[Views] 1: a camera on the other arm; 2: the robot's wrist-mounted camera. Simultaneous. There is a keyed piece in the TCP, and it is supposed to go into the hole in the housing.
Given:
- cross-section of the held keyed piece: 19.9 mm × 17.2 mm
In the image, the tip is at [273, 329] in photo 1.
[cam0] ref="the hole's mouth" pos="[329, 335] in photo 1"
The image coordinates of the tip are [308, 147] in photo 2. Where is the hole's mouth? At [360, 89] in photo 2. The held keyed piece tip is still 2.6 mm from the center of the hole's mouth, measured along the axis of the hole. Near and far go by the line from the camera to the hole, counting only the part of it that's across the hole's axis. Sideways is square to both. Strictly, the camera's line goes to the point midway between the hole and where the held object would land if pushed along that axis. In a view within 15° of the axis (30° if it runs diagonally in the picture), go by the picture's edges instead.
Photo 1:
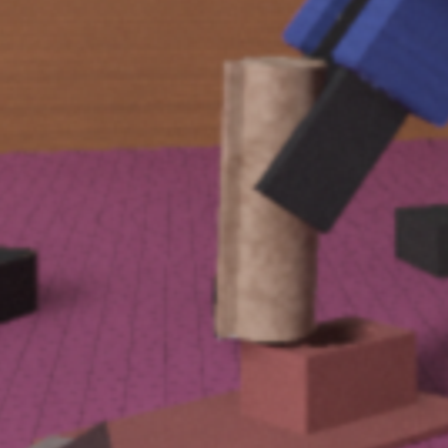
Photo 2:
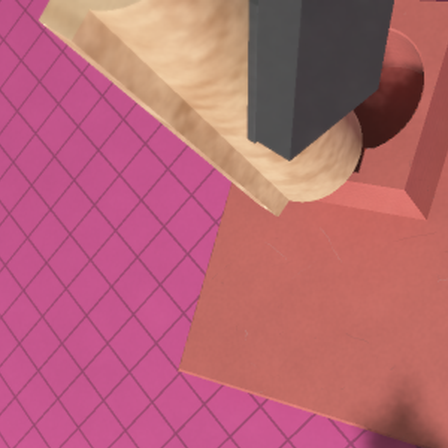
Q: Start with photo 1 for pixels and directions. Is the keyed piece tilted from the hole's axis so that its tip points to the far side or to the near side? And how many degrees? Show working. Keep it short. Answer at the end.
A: If it were straight, the keyed piece would be seen about 77° from end-on
It's seen about 73° from end-on
Its upper end leans 77 - 73 = 4° to the near side, so its tip points to the far side
So: 4 degrees to the far side

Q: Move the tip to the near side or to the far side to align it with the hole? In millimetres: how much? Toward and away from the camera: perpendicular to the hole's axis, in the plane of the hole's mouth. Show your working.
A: Photo 1: tip at [273, 329], hole at [329, 335]
Photo 2: tip at [308, 147], hole at [360, 89]
Let g be the gap along the axis, d the offset away from photo 1's camera, and s the offset to the right in photo 1
s ≈ -11.6 mm
In photo 1 it looks 1.9 mm out along the axis: 0.97 g + 0.24 d = 1.9
In photo 2 it looks -2.0 mm out along the axis: 0.52 g + 0.85 d + 0.11 s = -2.0
Solving: g = 2.6 mm, d = -2.4 mm
So: 2.4 mm to the far side

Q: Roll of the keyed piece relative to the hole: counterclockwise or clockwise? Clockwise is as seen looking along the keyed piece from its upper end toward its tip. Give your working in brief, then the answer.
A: Across its tip, its midline runs from [225, 333] to [319, 324]
Matched to the hole, that would run from [231, 338] to [312, 320]
So it's rolled about 19° clockwise
So: Clockwise

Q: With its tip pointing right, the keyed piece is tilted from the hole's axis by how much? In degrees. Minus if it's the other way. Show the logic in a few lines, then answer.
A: Tip at [273, 329]
50 mm back along its center line: [282, 93]
If it were straight, that would be at [272, 91]
The difference has a component of 10.1 px right
At about 4.98 px/mm, that's 10.1 / 4.98 = 2.0 mm
Its upper end leans asin(2.0 / 50) = 2° that way, so its tip points left
So: -2

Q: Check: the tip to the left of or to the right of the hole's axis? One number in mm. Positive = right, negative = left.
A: -11.6

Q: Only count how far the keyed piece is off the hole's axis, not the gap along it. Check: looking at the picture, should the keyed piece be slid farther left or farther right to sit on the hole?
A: Farther right
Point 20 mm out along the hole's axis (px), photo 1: [329, 242]
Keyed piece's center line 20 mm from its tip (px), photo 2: [264, 92]
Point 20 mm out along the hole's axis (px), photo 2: [316, 22]
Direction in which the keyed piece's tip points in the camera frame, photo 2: [0.37, 0.05, 0.93]
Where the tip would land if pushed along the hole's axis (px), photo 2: [313, 153]
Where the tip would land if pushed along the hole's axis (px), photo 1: [273, 341]

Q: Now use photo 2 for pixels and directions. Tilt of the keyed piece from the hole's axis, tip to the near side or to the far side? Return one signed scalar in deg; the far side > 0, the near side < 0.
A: 3

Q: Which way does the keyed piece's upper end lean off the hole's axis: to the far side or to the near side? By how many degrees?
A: 3 degrees to the near side

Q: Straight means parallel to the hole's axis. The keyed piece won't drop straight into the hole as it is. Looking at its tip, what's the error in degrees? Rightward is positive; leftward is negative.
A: -2°
